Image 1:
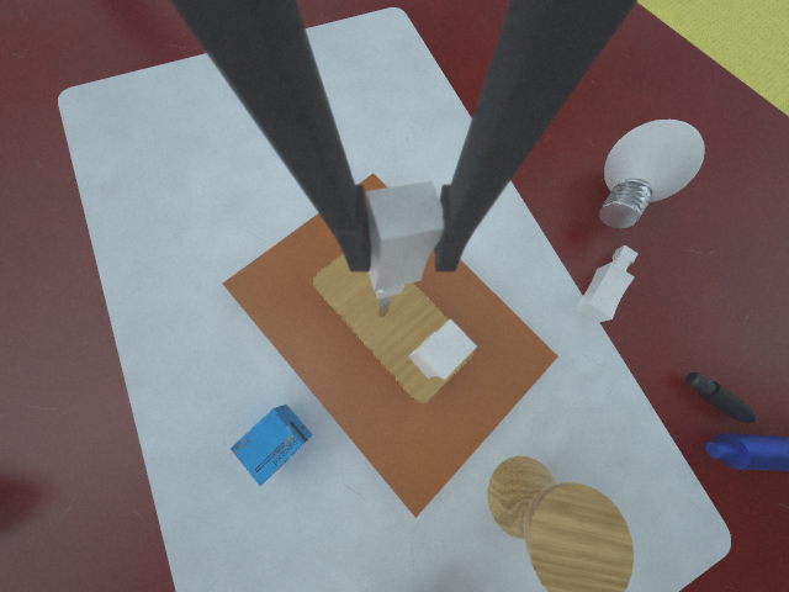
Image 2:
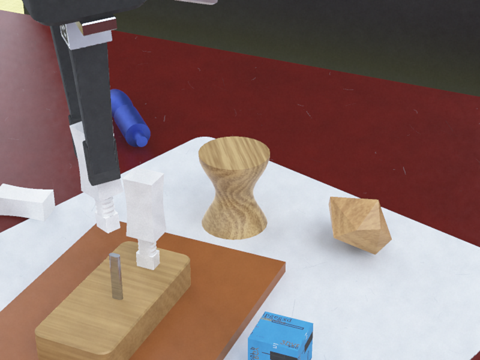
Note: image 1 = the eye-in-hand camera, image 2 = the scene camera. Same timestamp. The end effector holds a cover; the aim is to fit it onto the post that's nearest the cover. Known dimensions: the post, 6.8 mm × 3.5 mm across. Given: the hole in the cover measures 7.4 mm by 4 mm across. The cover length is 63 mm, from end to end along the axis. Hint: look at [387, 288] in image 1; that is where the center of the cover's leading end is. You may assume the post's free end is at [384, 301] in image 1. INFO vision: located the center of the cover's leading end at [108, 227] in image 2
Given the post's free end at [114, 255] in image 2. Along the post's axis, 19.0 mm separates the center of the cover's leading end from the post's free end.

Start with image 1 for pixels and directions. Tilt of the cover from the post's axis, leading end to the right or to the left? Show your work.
Leading end at [387, 288]
50 mm back along its center line: [401, 233]
If it were straight, that would be at [391, 242]
The difference has a component of 10.4 px to the right
At about 3.16 px/mm, that's 10.4 / 3.16 = 3.3 mm
Its back end leans asin(3.3 / 50) = 4° that way, so its leading end points to the left
=> Left
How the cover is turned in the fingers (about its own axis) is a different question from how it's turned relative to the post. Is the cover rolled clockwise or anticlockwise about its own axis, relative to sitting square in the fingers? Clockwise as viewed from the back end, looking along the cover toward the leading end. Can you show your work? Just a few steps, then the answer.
Across its leading end, its midline runs from [374, 291] to [399, 285]
Square in the fingers, that would run from [374, 287] to [399, 288]
So it's rolled about 17° anticlockwise
=> Anticlockwise
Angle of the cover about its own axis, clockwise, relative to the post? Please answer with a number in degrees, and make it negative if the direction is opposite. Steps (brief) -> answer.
Across its leading end, its midline runs from [374, 291] to [399, 285]
Matched to the post, that would run from [377, 296] to [396, 280]
So it's rolled about 27° clockwise
=> +27
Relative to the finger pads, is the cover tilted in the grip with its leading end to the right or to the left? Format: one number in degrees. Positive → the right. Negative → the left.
-8
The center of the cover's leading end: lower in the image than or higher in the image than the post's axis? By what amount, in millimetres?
Higher, 1.9 mm
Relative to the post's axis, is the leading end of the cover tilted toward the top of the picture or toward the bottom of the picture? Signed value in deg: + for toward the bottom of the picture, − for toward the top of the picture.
+4
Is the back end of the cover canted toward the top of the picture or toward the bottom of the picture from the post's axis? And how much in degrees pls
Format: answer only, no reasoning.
Up, 4°
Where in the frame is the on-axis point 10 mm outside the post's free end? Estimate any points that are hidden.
[384, 296]
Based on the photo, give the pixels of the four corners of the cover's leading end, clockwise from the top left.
[372, 282], [396, 277], [401, 293], [377, 299]
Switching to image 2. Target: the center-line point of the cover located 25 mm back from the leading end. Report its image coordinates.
[101, 188]
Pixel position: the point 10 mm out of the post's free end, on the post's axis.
[113, 240]
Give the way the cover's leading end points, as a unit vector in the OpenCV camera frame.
[0.09, 0.89, 0.45]
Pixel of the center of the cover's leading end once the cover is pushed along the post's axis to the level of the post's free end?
[110, 255]
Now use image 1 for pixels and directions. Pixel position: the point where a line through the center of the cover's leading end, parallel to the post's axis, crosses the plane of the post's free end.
[386, 298]
